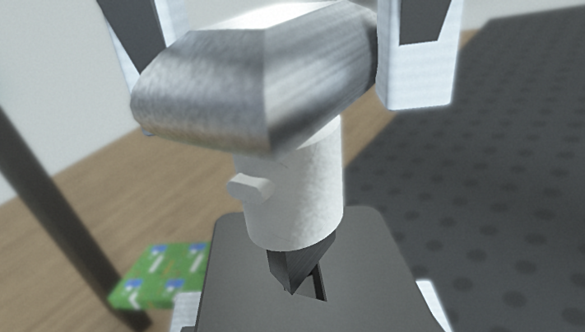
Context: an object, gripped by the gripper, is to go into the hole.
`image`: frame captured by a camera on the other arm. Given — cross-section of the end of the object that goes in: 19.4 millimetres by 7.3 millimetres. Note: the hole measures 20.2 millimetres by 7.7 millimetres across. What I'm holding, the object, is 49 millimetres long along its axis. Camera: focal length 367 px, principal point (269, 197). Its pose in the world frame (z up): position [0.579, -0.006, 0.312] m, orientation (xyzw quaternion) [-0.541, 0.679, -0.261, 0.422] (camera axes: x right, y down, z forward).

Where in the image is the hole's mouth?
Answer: (301, 267)
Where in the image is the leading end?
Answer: (300, 261)
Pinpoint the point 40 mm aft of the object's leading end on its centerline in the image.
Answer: (279, 74)
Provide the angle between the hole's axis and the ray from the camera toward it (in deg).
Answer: 48.1 deg
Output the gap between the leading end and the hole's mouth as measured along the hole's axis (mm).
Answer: 3.1 mm
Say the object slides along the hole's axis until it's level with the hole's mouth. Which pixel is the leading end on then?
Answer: (300, 271)
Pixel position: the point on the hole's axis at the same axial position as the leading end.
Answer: (301, 256)
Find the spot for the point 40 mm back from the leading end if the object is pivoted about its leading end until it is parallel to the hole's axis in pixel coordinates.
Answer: (300, 71)
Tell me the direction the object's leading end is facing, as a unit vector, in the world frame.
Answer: [0.01, 0.16, -0.99]
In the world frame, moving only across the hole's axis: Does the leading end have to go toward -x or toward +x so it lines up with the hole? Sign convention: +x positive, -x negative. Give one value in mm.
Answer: +1.6
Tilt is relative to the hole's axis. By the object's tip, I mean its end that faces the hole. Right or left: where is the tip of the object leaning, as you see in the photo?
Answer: right
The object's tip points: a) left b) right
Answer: b
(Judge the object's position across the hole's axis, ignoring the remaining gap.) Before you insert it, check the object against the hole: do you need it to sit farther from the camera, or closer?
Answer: Farther
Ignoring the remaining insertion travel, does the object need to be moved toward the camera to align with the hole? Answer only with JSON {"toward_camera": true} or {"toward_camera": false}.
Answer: {"toward_camera": false}
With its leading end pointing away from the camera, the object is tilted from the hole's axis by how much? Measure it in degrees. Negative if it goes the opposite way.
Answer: +1.4
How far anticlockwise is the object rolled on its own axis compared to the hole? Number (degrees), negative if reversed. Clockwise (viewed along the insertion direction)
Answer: -35.9
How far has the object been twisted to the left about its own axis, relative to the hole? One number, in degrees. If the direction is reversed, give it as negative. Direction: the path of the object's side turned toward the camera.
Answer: +35.9
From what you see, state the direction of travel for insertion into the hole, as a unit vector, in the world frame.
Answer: [0.00, 0.25, -0.97]
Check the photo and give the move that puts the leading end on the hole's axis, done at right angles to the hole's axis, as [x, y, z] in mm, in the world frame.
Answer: [1.6, -0.2, -0.1]
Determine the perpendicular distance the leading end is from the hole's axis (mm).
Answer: 1.6 mm
